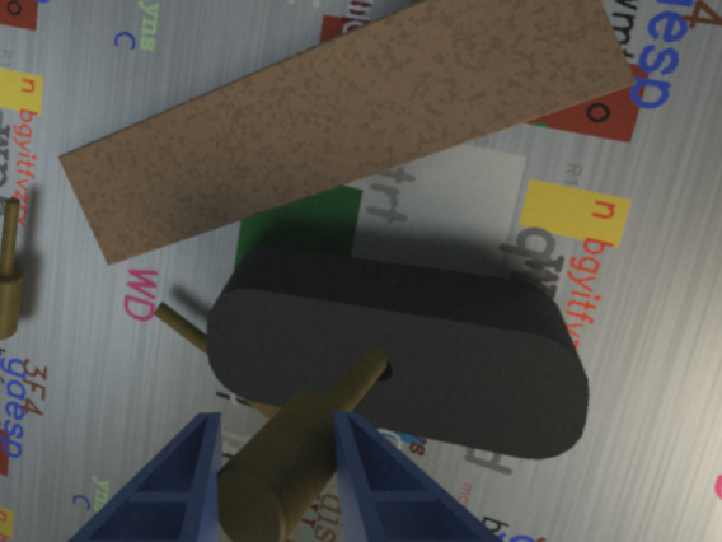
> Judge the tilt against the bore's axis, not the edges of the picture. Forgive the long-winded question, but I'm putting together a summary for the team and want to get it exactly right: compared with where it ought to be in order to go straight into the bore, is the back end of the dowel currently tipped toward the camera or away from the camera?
Toward
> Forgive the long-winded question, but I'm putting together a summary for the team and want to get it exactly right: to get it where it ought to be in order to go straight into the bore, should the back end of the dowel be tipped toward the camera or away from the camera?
Away
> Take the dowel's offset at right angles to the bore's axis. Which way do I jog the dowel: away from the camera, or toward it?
away
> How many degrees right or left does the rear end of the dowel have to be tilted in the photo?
17° right.
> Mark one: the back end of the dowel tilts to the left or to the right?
left
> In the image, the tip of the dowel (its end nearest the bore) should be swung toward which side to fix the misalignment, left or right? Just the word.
left
